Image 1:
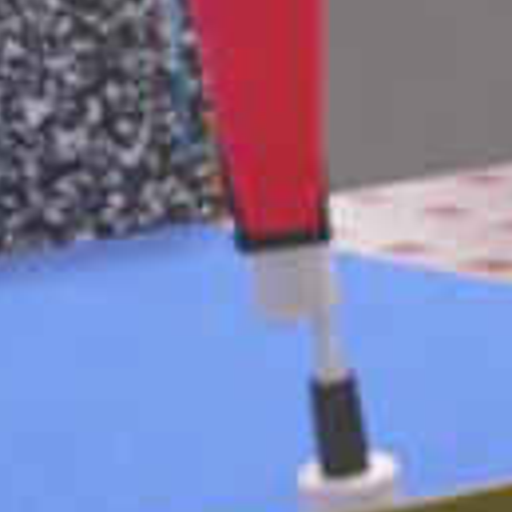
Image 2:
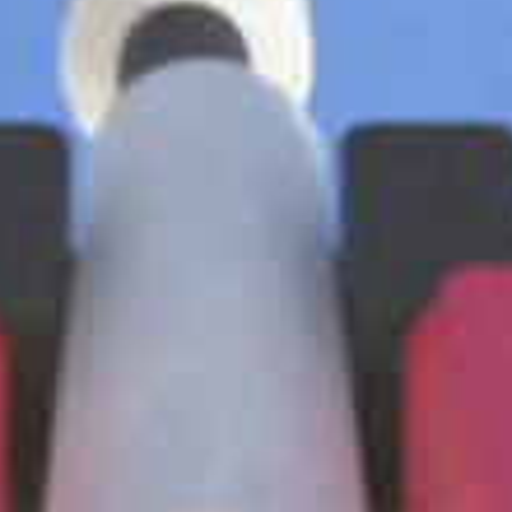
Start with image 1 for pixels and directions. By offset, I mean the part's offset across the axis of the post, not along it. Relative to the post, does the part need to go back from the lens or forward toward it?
Forward toward the lens, 1.1 mm.
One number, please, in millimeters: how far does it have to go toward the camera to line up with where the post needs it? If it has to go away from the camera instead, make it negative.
+1.1 mm
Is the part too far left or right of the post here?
left
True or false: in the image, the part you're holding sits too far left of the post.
True
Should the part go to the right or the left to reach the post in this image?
The right
